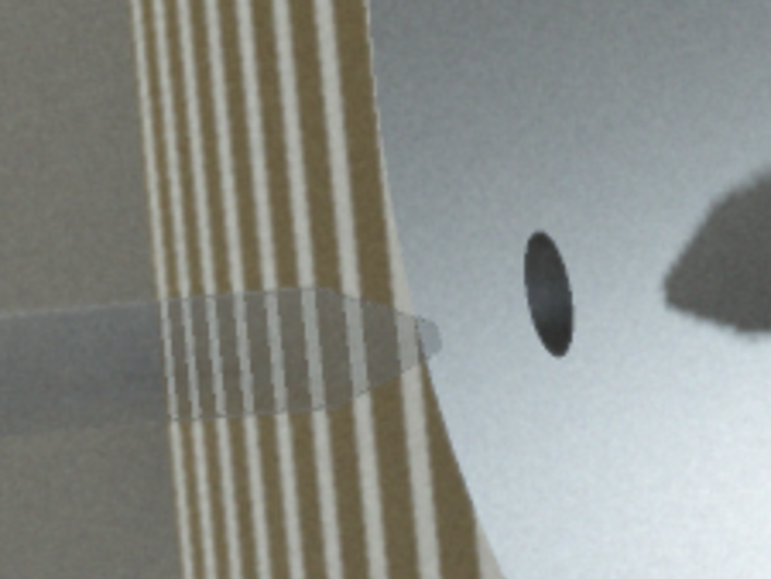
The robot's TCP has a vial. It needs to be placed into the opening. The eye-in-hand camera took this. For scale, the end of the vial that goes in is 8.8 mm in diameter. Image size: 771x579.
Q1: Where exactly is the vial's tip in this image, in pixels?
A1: (436, 337)
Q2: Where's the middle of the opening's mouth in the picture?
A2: (548, 293)
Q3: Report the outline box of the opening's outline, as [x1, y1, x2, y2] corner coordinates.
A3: [524, 230, 573, 357]
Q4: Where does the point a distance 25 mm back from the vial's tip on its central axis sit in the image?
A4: (84, 367)
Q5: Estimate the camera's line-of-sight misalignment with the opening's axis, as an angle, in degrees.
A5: 70.8°
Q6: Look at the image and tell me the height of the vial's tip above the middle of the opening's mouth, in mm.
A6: 11 mm
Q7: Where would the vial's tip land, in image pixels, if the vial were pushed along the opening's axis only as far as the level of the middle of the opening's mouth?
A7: (587, 327)
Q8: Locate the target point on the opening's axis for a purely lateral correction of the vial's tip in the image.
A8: (403, 303)
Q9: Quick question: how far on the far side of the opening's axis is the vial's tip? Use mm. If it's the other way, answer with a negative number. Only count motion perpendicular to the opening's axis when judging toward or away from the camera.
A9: -7
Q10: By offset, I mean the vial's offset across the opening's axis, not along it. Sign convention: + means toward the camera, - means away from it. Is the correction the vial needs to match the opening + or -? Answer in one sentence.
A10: The correction is -.
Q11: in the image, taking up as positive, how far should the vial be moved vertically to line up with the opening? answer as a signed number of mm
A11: +3 mm
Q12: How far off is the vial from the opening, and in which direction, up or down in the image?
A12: 3 mm down
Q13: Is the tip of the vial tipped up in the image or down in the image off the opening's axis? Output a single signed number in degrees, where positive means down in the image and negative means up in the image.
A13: -1.3
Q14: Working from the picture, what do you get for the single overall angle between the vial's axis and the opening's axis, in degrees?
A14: 2.3°
